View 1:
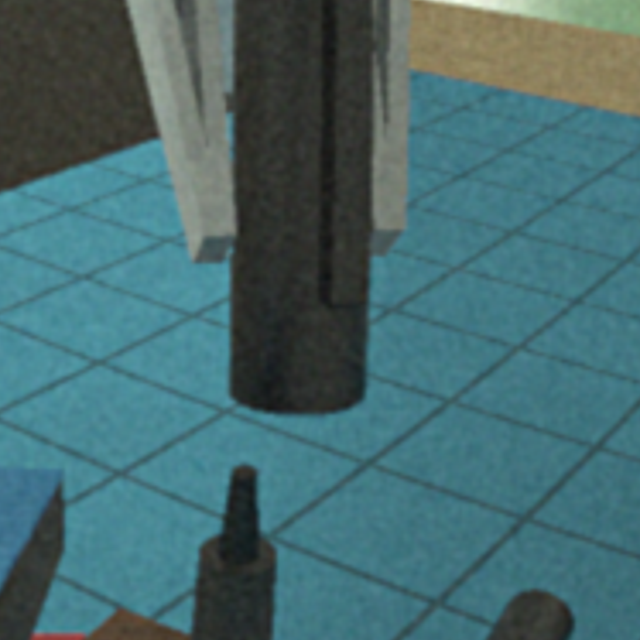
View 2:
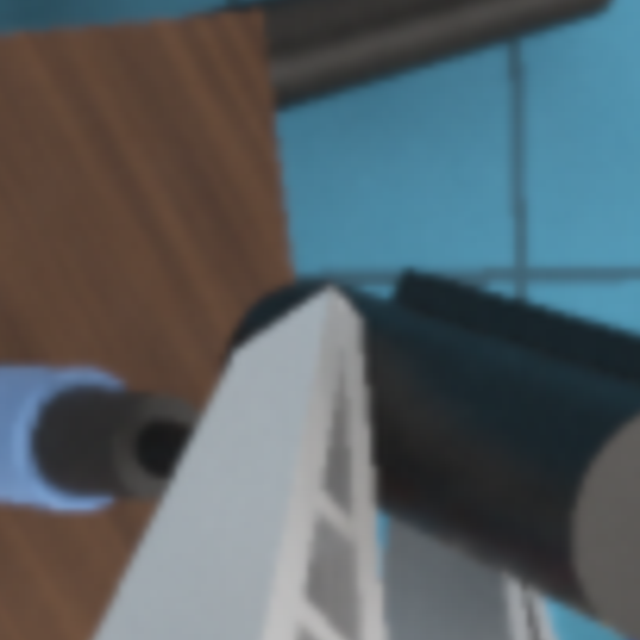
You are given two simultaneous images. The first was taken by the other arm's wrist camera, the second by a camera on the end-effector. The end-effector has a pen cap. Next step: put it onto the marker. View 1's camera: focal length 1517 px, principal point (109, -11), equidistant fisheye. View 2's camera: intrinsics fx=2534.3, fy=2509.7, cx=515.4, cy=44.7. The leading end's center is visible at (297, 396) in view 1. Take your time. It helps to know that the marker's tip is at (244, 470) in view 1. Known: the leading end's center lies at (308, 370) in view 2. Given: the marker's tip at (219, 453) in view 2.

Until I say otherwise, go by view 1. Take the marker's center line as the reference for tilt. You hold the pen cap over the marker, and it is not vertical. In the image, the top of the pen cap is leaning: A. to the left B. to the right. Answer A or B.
A
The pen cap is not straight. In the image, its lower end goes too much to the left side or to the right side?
right
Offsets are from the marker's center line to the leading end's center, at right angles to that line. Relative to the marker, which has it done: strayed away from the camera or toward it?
toward
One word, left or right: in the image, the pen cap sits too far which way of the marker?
right
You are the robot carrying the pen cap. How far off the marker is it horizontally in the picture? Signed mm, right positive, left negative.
+4.7 mm
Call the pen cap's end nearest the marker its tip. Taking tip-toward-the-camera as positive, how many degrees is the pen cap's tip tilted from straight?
10 degrees
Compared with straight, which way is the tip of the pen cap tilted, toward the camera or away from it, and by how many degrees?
Toward the camera, 10°
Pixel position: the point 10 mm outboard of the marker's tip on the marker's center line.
(250, 385)
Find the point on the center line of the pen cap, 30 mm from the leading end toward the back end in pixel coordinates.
(303, 91)
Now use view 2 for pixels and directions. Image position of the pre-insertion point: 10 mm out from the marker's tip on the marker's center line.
(281, 459)
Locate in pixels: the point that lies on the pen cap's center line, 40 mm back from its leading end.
(560, 474)
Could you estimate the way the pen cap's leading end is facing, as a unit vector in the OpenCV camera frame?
[-0.44, -0.04, 0.90]
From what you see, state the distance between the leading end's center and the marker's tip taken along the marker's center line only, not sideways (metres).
0.0116 m
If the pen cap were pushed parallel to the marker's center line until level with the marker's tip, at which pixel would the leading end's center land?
(236, 367)
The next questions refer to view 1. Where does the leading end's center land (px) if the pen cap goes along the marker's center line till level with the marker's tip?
(288, 496)
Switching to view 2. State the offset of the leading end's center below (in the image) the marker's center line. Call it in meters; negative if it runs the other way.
-0.0066
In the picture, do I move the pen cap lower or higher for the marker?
Move it lower in the picture.
